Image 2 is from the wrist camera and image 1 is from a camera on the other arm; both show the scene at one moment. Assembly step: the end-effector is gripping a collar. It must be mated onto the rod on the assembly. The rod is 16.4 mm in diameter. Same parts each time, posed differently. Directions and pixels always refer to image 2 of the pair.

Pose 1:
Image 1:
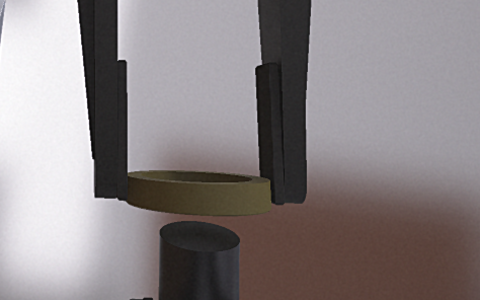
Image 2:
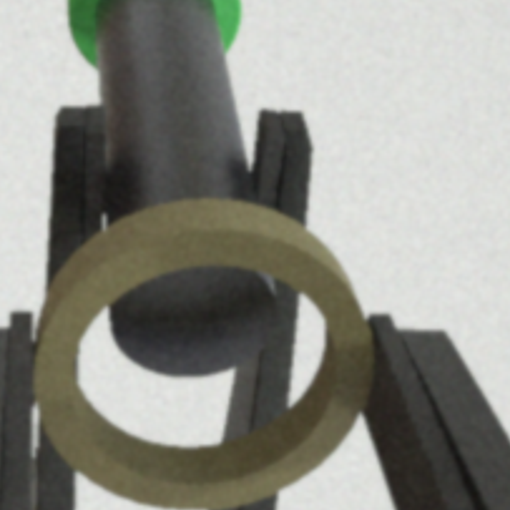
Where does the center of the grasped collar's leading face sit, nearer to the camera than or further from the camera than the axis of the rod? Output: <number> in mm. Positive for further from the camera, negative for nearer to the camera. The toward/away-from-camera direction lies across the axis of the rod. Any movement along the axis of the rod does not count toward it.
-2.2
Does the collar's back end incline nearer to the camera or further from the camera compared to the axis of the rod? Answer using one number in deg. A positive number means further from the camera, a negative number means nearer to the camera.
-11
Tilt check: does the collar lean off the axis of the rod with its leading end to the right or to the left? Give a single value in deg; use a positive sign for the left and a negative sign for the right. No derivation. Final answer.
2
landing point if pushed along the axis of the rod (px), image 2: x=194, y=302
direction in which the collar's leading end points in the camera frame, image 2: [0.00, -0.57, 0.82]
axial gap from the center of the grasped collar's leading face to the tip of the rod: 5.7 mm

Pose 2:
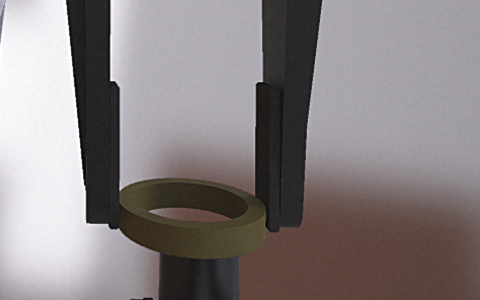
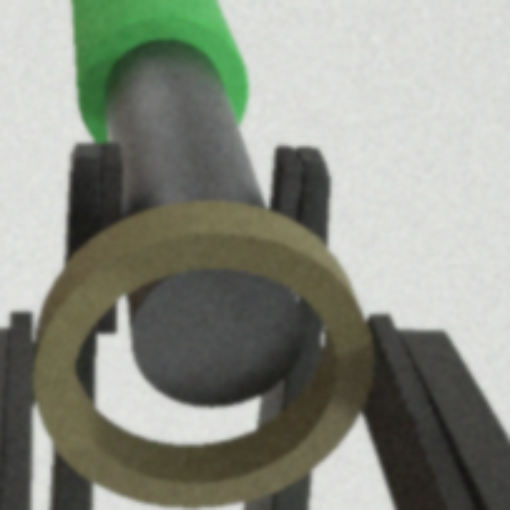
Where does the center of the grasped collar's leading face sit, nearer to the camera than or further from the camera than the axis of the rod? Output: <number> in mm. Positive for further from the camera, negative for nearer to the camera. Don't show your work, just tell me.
-0.7
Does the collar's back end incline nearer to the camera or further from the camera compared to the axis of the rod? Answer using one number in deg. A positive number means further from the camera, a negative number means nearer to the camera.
1
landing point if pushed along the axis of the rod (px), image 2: x=197, y=336
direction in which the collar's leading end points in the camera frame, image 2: [0.00, -0.59, 0.80]
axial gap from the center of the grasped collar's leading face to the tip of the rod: 1.5 mm

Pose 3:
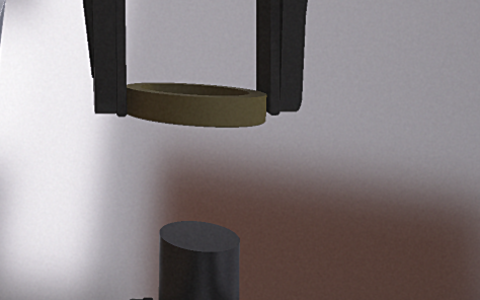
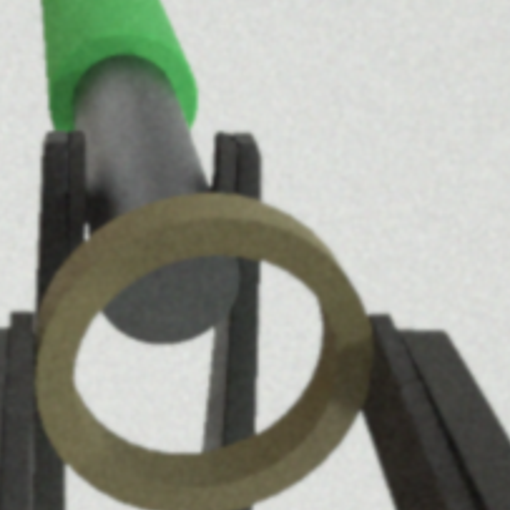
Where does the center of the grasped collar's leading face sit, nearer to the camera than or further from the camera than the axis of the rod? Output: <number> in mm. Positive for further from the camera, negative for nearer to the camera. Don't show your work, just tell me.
-6.2
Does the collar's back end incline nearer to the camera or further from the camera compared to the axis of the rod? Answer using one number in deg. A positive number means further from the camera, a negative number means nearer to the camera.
-2
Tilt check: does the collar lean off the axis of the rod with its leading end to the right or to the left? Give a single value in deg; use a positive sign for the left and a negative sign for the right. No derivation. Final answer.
2
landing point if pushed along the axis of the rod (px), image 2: x=168, y=231
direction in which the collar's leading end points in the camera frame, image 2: [-0.05, -0.50, 0.86]
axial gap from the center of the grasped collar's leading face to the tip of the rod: 24.0 mm

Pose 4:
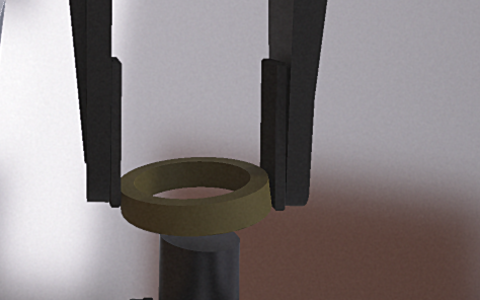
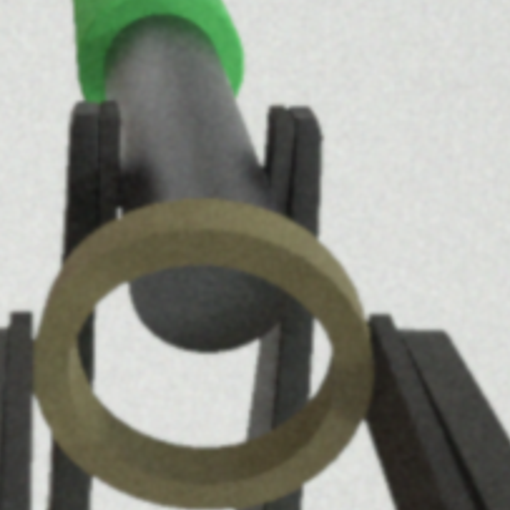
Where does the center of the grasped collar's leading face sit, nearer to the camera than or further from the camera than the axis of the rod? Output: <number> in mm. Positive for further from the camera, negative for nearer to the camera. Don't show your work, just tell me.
2.1
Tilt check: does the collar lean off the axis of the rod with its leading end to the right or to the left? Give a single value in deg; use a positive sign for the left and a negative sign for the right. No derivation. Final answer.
-7
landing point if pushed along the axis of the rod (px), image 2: x=195, y=305
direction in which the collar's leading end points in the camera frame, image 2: [0.13, -0.57, 0.81]
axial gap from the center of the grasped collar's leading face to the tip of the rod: 7.0 mm
